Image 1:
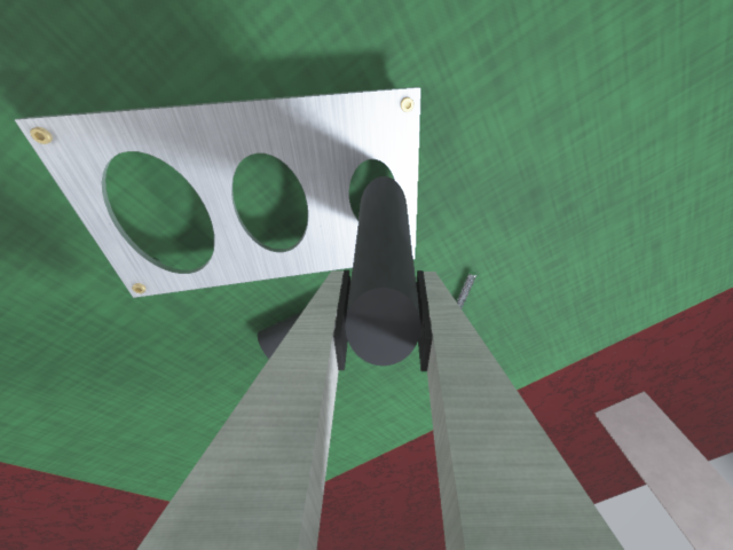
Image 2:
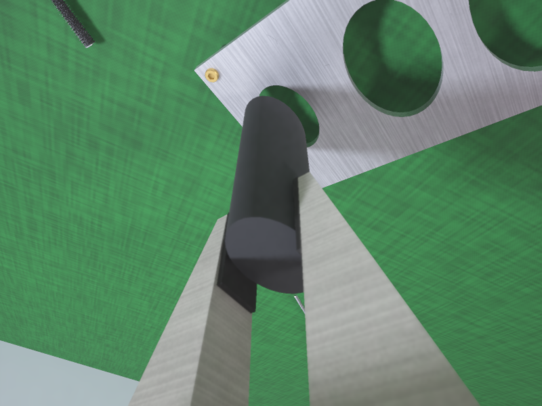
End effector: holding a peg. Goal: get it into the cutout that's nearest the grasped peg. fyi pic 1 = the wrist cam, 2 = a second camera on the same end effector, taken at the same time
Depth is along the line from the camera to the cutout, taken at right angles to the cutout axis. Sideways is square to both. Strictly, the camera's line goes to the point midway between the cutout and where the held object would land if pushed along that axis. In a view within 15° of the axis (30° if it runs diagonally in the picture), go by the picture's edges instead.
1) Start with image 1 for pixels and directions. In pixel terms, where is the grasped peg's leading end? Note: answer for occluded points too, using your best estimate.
(383, 212)

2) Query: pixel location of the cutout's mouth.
(373, 196)

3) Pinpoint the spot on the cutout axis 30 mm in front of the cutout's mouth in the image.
(385, 227)

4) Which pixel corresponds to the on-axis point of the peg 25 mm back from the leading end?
(383, 242)

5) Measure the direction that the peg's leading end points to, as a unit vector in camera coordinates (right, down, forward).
[0.02, -0.64, 0.77]

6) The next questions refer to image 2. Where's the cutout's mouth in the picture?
(289, 118)

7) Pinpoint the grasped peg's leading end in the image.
(275, 130)

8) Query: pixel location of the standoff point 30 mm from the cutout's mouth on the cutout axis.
(279, 162)

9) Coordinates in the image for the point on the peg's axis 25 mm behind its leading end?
(275, 163)

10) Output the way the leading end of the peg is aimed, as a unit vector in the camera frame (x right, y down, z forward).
[0.02, -0.64, 0.77]

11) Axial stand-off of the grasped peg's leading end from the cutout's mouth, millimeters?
11 mm

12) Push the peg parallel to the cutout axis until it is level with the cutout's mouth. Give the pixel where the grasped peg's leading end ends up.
(279, 116)

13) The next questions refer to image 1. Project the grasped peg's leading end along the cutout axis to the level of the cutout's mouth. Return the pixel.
(379, 201)

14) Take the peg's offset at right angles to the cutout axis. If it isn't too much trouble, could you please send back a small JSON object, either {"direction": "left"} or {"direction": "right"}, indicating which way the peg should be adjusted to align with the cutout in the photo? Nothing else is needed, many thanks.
{"direction": "left"}

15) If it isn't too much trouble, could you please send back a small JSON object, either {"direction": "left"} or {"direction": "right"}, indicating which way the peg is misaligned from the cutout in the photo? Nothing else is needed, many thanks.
{"direction": "right"}

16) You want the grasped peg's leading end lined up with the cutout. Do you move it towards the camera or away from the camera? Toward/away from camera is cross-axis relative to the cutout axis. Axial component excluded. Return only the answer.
Towards

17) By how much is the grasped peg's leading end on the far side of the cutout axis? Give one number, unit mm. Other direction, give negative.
4

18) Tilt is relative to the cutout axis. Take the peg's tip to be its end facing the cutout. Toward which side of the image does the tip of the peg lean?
Right

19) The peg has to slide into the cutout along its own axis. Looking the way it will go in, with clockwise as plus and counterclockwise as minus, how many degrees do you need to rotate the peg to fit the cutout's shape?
-2°

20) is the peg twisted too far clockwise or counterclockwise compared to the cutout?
clockwise

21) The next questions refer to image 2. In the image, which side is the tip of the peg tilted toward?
Left

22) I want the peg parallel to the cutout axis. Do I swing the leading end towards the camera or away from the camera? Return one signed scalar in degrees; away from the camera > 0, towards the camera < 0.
-9
